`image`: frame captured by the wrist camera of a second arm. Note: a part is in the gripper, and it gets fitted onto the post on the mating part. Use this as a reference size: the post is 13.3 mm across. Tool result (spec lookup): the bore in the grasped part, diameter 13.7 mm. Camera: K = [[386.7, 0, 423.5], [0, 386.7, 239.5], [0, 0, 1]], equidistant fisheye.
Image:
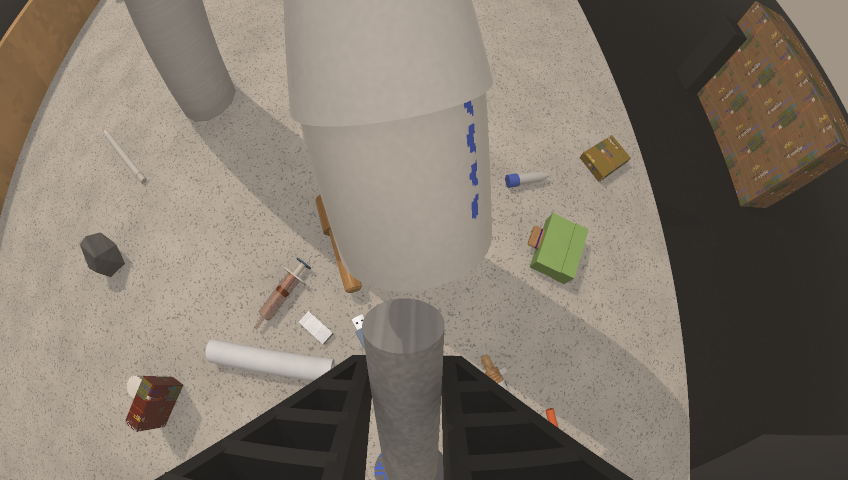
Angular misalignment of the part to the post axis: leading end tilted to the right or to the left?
Right
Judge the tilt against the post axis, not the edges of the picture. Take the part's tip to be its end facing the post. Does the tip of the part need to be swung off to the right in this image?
No.
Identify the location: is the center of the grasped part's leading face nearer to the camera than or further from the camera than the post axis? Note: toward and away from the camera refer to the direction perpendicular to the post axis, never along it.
Further
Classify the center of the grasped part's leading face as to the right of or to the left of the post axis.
Right
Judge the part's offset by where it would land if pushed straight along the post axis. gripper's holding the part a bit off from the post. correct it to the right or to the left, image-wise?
to the left
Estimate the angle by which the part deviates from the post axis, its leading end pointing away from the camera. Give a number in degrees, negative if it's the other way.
7
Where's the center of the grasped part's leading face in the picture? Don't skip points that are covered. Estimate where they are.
[415, 238]
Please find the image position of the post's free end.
[403, 323]
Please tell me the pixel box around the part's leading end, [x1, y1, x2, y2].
[340, 198, 491, 293]
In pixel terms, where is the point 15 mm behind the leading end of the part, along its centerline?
[398, 139]
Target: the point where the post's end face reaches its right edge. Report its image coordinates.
[444, 322]
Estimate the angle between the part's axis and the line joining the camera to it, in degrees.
54
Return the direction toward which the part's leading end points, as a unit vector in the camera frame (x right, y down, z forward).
[0.12, 0.79, 0.60]
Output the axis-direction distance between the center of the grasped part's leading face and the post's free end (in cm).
1.53
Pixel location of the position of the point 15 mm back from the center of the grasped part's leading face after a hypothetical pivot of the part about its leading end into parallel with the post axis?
[413, 133]
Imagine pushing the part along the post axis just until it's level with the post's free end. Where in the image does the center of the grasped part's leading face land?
[416, 320]
